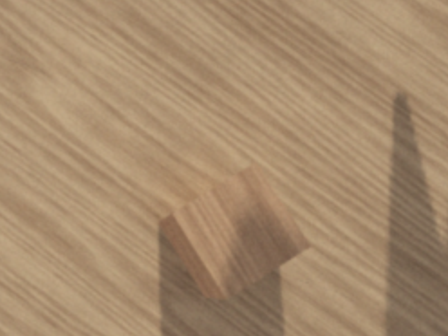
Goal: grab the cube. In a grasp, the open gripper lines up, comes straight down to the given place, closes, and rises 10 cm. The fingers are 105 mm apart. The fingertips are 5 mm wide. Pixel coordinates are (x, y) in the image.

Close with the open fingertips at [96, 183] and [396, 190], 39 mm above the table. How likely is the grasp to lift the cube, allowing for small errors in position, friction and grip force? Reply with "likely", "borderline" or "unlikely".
unlikely
